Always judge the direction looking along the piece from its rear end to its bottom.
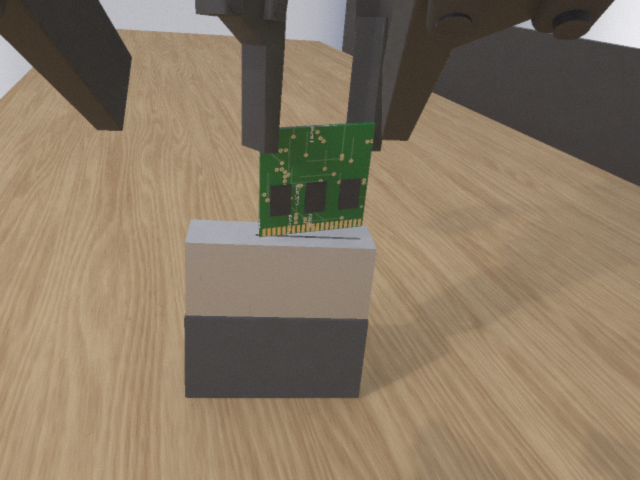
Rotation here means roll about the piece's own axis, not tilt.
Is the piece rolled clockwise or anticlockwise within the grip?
Clockwise
